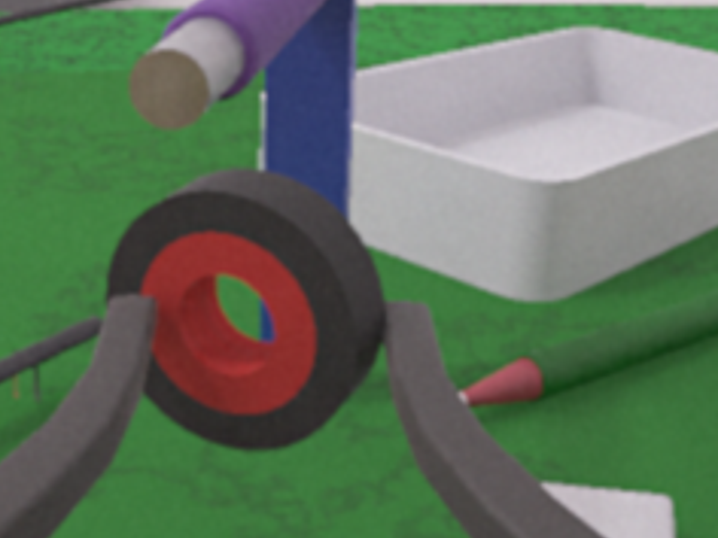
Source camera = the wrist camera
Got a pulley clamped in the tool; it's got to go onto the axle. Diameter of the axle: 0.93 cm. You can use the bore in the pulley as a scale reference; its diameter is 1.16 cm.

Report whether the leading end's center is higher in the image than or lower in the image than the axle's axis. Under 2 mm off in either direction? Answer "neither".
lower

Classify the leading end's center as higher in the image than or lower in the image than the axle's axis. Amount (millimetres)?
22.2 mm lower

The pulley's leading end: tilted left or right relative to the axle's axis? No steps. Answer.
right

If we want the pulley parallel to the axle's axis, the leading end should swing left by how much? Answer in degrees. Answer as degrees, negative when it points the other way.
14

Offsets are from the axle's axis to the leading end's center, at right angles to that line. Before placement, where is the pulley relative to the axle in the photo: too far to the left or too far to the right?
It's too far to the right.

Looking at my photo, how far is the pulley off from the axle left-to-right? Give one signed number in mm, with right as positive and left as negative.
+11.5 mm

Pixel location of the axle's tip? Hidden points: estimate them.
(168, 89)

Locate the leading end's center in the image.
(262, 295)

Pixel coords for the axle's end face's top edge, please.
(168, 48)

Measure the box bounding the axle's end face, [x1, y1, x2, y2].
[129, 48, 209, 129]

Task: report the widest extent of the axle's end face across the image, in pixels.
83

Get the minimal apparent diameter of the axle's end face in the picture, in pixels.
78

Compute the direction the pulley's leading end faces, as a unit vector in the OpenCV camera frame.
[0.44, -0.29, 0.85]

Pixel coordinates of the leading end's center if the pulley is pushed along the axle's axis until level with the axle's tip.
(269, 283)

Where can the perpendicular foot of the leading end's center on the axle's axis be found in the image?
(160, 97)
